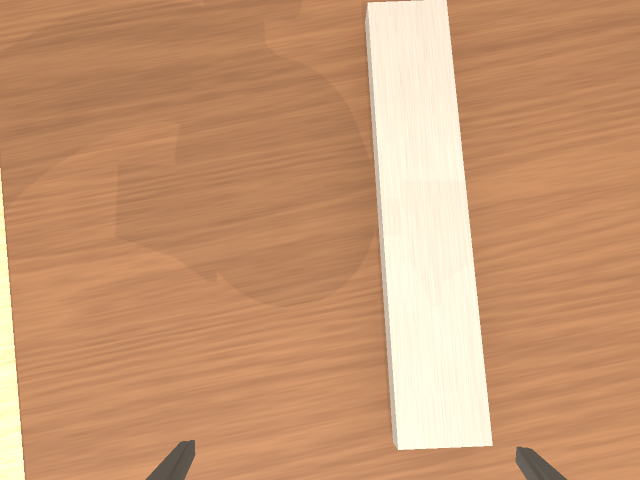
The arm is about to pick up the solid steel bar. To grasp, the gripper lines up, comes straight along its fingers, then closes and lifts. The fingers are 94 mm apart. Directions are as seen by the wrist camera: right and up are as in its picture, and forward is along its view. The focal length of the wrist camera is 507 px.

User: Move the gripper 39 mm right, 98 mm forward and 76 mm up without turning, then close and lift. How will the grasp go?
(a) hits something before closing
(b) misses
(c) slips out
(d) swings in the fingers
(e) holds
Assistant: e

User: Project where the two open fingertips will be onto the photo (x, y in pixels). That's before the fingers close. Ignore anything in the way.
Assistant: (325, 209) and (518, 212)
